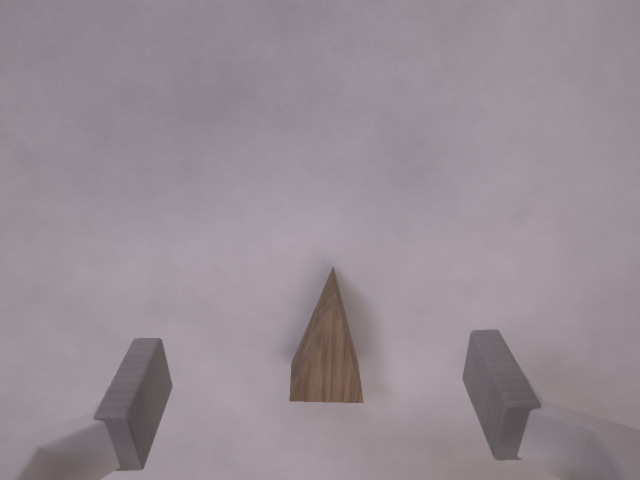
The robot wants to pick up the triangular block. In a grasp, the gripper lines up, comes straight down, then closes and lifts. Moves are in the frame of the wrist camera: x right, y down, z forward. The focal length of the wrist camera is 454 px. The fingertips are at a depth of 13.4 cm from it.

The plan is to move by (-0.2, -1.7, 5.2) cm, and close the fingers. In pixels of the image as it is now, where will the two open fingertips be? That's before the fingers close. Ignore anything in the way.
(204, 287) and (419, 282)

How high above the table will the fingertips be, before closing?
0.6 cm

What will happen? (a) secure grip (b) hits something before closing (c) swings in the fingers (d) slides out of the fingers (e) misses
a
